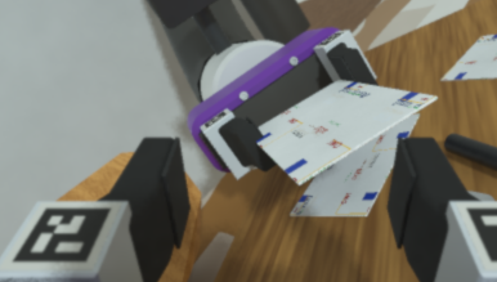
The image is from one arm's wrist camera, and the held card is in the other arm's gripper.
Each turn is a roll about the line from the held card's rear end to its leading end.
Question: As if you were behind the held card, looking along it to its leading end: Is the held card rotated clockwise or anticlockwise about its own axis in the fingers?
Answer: anticlockwise
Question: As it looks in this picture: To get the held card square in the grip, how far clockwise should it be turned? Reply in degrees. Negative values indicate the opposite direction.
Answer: -5
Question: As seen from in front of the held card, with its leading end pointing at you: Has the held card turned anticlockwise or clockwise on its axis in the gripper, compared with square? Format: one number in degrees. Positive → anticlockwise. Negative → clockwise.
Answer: -5
